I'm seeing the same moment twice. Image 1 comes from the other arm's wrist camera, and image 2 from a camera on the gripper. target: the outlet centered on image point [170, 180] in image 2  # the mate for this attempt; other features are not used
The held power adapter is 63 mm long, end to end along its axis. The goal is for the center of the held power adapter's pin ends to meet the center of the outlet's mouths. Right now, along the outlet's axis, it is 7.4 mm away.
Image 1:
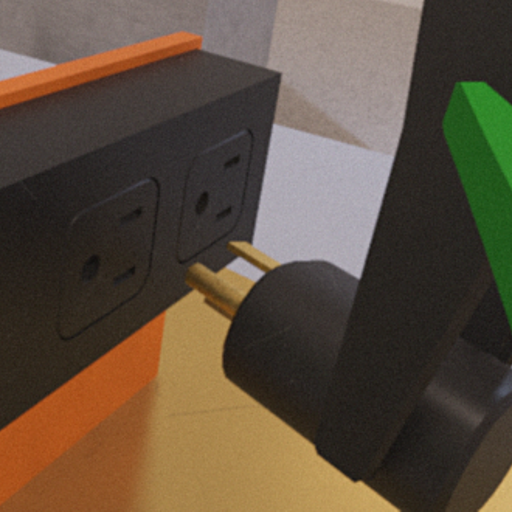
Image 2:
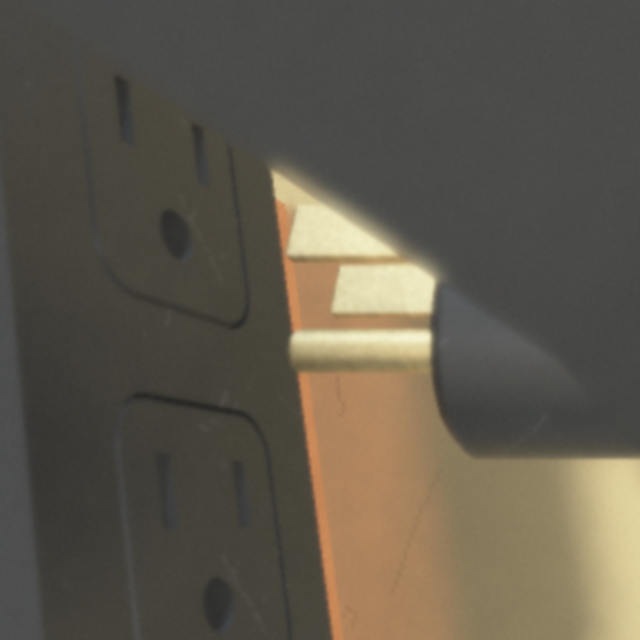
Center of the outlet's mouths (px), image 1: (216, 195)
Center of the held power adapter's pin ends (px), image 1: (208, 271)
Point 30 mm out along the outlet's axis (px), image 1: (344, 244)
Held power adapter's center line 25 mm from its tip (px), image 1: (305, 336)
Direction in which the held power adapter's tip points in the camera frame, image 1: [-0.67, -0.39, 0.63]
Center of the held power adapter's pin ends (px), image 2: (305, 303)
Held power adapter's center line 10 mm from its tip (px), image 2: (396, 303)
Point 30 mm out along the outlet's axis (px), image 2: (454, 121)
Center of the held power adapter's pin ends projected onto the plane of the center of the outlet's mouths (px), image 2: (241, 317)
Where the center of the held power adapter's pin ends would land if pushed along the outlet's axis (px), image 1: (179, 258)
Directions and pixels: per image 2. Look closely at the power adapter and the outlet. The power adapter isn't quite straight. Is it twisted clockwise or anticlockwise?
clockwise
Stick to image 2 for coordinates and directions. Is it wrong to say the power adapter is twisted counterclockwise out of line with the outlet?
Yes
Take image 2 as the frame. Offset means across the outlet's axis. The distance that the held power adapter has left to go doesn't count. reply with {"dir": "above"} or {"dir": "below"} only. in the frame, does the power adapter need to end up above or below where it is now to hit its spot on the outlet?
{"dir": "above"}
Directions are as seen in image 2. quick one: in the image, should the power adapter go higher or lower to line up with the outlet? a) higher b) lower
a
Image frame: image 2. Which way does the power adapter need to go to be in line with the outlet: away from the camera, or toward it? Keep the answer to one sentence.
It needs to go toward the camera.
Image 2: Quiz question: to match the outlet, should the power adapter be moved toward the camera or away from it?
Toward it
